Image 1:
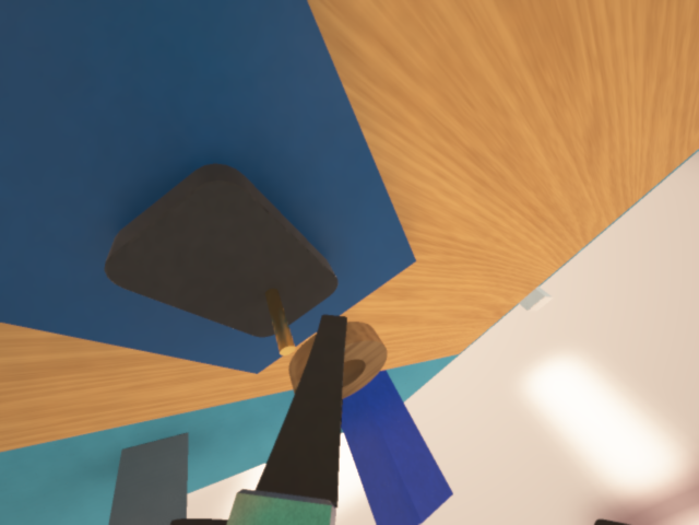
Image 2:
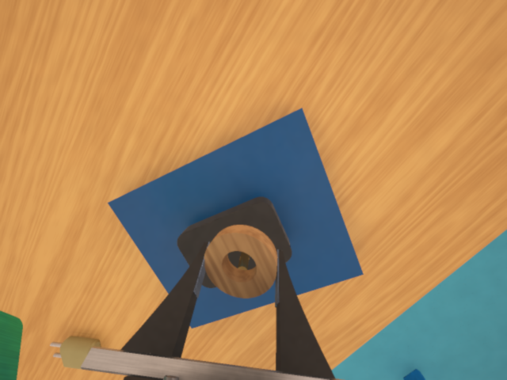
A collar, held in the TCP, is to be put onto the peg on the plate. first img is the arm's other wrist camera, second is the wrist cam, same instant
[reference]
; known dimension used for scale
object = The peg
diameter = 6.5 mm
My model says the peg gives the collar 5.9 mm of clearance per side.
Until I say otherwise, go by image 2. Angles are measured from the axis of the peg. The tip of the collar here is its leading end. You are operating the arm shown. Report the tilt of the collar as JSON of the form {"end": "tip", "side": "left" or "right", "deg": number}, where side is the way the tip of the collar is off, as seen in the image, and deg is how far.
{"end": "tip", "side": "right", "deg": 6.7}
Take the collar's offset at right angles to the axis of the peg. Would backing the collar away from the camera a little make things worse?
No
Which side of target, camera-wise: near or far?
Near.
